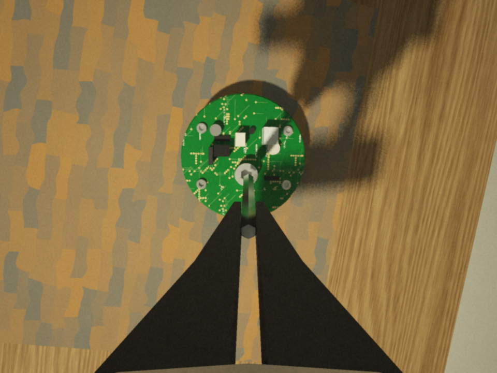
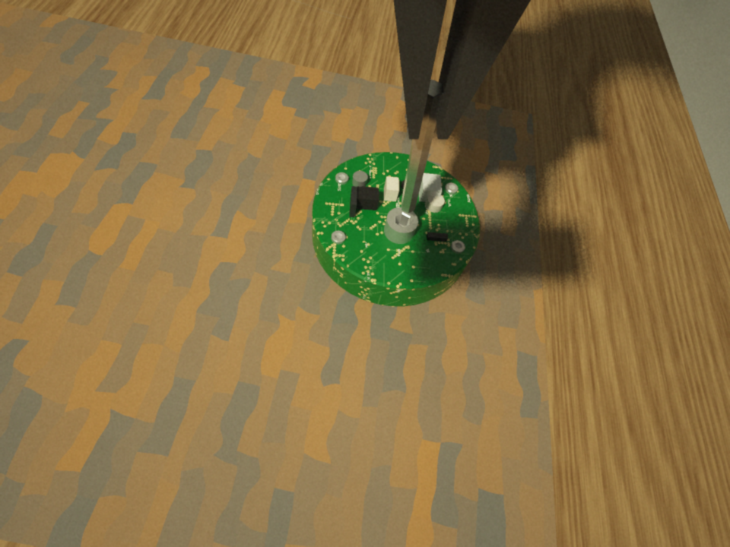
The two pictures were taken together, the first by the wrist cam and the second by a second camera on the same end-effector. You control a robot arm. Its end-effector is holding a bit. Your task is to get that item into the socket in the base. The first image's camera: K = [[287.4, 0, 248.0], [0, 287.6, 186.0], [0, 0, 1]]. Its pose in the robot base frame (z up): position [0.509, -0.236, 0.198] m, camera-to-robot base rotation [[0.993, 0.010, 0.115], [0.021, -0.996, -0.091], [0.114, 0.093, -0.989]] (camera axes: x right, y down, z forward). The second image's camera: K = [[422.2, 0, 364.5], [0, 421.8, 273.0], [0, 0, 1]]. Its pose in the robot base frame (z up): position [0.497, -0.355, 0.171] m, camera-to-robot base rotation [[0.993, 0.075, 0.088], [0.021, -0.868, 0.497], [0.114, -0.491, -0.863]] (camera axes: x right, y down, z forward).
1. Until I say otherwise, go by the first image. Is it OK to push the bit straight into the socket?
Not yet. Tilt the bit's back end 6° right and 12° toward the top of the picture, pivoting on its leading end. Shift the bit 1.8 mm toward the top of the picture. Then guide it straight in.
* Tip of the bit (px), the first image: (248, 179)
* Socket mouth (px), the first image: (246, 174)
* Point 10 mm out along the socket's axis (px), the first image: (248, 175)
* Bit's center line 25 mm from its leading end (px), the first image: (248, 193)
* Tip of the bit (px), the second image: (407, 207)
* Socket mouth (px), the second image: (402, 219)
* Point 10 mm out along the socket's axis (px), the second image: (407, 205)
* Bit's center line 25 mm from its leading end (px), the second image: (414, 174)
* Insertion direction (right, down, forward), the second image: [-0.11, 0.49, 0.86]
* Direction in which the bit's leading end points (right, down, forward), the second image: [0.00, 0.31, 0.95]
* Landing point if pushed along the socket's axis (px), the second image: (402, 223)
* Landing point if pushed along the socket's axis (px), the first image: (246, 177)
